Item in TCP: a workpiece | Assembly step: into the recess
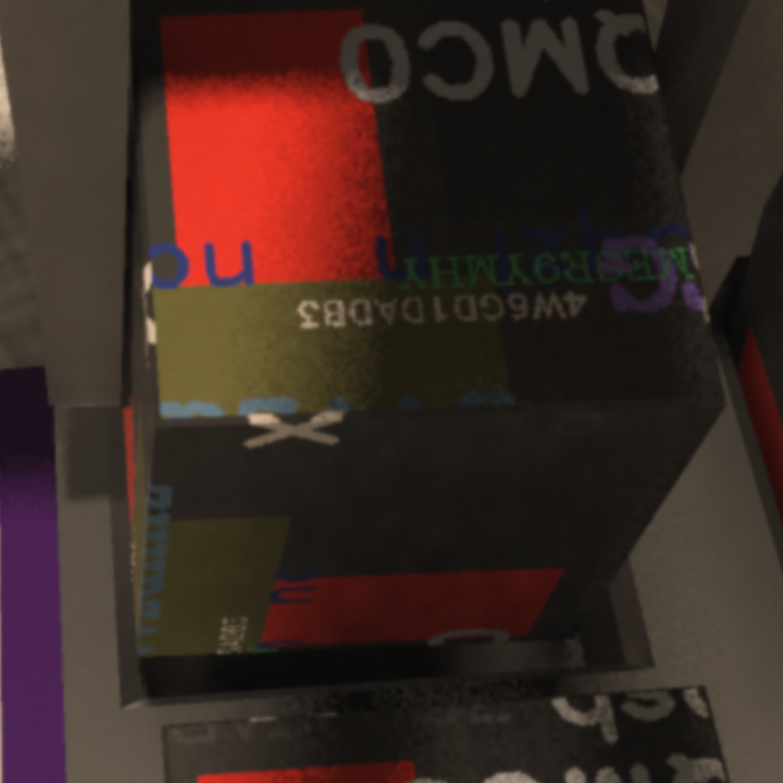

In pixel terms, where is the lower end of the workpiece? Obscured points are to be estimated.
x=333, y=454

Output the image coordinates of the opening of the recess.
x=354, y=476

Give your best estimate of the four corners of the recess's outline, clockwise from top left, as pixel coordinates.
x=119, y=325, x=544, y=287, x=629, y=652, x=141, y=688

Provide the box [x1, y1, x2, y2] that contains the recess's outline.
[119, 287, 629, 688]

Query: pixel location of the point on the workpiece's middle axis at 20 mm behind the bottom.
x=361, y=351

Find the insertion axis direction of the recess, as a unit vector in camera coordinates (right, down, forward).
[0.10, 0.57, 0.81]

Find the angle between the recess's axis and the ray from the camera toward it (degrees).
36

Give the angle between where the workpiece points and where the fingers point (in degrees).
12

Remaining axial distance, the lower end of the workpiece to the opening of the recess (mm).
5.5 mm

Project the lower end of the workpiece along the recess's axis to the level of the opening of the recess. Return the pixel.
x=333, y=488

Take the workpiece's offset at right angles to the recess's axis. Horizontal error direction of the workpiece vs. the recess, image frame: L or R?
L

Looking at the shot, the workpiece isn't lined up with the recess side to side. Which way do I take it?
Right

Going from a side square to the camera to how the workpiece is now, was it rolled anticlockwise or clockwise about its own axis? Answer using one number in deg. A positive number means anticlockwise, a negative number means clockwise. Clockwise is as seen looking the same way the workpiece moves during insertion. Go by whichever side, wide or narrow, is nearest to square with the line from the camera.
19

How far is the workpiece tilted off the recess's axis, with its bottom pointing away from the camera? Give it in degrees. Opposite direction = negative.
10

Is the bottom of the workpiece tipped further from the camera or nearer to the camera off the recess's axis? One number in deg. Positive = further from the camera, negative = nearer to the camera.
10

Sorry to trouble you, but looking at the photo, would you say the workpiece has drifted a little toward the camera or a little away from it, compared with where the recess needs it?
toward

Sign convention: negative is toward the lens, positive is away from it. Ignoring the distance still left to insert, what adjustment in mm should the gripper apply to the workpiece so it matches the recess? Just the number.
1.5

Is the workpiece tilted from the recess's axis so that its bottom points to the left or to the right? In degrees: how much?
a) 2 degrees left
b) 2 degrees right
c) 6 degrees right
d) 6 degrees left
d

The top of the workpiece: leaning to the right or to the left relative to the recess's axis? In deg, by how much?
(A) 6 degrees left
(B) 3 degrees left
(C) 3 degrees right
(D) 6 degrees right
D

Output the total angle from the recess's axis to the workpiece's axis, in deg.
12

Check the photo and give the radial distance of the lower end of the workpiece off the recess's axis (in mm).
2.6
